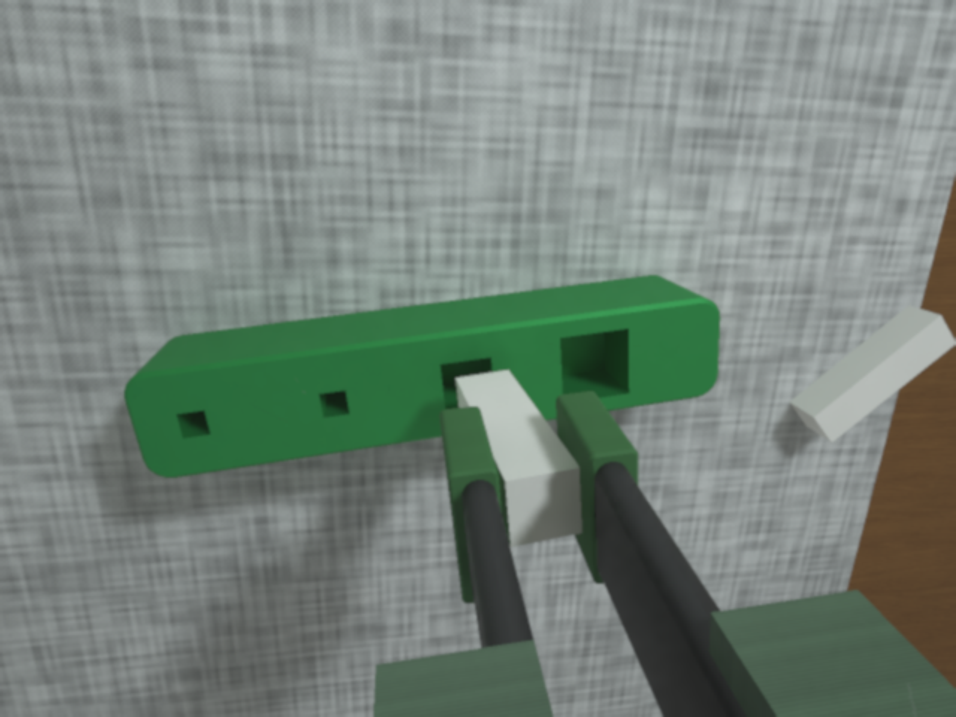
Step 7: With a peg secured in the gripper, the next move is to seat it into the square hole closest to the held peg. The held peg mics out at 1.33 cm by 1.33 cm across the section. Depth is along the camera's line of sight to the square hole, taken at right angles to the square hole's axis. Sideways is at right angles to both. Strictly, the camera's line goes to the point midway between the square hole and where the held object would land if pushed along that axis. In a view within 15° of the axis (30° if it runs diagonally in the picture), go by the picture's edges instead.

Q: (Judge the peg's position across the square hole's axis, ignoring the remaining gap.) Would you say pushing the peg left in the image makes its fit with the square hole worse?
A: No

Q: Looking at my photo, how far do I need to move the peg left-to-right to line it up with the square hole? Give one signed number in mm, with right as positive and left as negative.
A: -3 mm

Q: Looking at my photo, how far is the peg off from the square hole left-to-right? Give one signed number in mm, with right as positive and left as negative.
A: +3 mm

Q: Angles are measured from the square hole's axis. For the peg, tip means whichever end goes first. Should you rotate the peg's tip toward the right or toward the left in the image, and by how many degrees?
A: Toward the right, 2°

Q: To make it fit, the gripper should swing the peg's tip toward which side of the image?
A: Right
